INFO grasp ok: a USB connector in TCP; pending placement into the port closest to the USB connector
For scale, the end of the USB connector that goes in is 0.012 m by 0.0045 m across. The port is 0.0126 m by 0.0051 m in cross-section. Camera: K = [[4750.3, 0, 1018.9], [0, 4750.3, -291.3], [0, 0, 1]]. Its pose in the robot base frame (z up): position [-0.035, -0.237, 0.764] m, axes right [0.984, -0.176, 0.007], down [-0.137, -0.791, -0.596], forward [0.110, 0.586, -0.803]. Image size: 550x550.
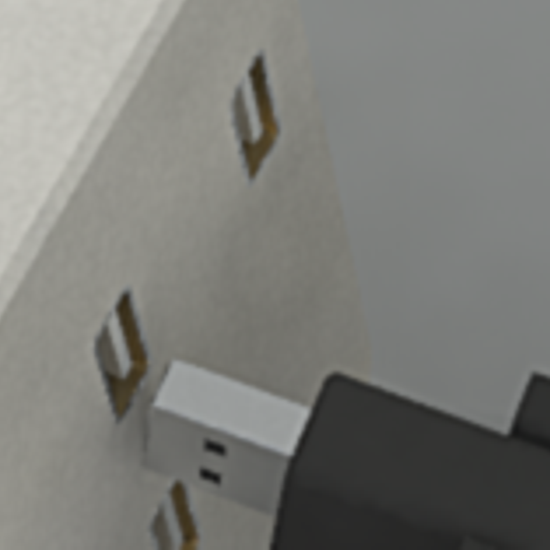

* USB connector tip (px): (156, 412)
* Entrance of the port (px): (122, 354)
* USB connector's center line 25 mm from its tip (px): (451, 522)
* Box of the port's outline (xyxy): [95, 287, 148, 419]
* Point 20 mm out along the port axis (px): (353, 436)
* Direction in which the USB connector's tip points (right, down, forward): [-0.94, -0.35, 0.00]
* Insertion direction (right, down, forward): [-0.93, -0.29, 0.21]
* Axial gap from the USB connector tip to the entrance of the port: 2 mm
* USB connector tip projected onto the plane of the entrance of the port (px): (132, 404)
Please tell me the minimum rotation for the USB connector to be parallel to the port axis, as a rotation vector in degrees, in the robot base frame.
[-6, -10, -4]
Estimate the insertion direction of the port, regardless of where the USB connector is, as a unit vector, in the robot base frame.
[-0.86, 0.52, 0.00]
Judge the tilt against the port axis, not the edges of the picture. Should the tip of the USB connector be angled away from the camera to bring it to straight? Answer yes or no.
yes
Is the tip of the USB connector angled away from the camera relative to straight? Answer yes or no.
no
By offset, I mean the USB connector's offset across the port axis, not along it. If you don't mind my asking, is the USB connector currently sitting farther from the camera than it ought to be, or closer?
farther
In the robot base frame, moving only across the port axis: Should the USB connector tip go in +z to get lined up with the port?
Yes
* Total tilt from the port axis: 13 degrees
